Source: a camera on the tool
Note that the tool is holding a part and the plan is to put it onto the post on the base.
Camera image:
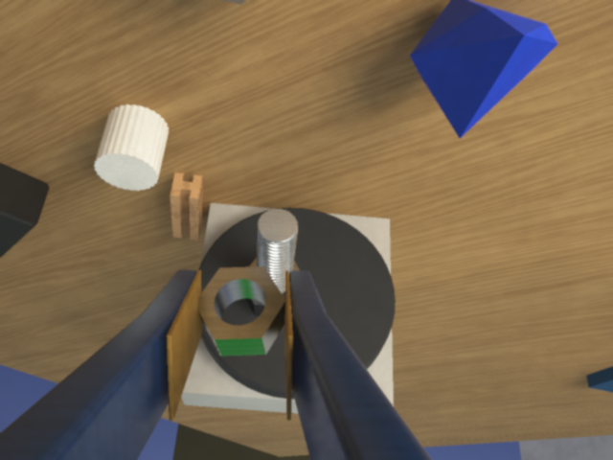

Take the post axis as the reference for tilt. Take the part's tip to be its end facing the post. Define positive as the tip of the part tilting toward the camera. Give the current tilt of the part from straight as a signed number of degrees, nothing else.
4
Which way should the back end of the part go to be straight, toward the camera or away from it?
Toward the camera, by 4°.
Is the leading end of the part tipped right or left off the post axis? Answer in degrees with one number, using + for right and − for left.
7
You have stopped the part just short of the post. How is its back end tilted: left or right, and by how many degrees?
Left, 7°
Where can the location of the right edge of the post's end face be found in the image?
[297, 225]
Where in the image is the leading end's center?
[245, 320]
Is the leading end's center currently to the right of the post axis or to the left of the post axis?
left
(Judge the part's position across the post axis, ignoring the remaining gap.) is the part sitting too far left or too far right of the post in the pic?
too far left
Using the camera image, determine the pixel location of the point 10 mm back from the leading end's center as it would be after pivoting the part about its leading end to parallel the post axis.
[244, 304]
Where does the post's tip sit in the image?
[277, 224]
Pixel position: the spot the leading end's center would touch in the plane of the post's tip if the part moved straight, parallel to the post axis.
[245, 324]
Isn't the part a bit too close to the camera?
Yes
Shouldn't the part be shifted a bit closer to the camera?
No
